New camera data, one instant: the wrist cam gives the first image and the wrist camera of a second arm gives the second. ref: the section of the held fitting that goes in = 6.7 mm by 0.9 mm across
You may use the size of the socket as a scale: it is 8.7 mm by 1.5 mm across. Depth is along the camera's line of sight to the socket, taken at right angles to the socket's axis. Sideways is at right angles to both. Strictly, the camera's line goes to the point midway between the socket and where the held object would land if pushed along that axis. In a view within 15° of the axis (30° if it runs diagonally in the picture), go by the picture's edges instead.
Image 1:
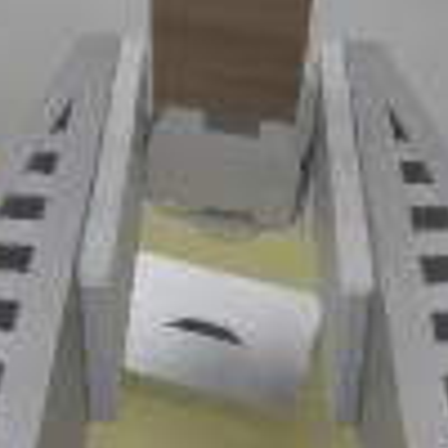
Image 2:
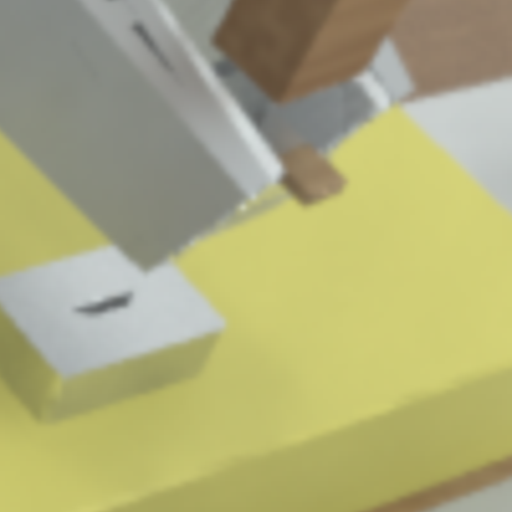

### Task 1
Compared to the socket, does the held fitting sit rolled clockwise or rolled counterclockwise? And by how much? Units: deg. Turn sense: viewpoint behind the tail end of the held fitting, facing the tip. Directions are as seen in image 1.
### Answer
Counterclockwise, 6°
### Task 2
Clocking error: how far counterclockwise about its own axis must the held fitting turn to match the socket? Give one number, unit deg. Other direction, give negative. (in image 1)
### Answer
-6
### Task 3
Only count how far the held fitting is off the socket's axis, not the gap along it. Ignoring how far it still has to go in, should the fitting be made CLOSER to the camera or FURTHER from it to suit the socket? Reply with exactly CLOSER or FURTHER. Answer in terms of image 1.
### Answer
CLOSER
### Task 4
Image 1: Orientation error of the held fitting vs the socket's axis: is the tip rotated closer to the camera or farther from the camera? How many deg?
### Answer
Closer, 4°
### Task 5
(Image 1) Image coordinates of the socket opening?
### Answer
[208, 328]
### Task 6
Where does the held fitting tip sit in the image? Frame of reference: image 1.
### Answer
[226, 239]
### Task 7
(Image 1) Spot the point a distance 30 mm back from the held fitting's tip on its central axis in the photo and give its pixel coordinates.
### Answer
[233, 50]
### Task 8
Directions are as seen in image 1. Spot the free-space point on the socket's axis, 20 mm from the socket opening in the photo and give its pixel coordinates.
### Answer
[208, 243]
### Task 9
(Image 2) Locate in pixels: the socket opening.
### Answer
[106, 304]
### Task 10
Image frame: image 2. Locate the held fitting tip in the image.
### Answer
[172, 261]
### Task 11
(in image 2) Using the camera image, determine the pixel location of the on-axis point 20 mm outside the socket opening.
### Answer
[171, 157]
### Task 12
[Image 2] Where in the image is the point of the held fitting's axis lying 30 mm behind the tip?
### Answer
[303, 30]
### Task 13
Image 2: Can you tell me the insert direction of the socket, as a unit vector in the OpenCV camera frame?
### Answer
[-0.21, 0.68, 0.70]
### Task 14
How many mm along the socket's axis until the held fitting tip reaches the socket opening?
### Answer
11.2 mm
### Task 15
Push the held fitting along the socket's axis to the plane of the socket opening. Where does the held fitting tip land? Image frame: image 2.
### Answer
[135, 341]
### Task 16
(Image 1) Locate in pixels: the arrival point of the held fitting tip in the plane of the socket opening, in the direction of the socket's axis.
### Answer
[225, 287]
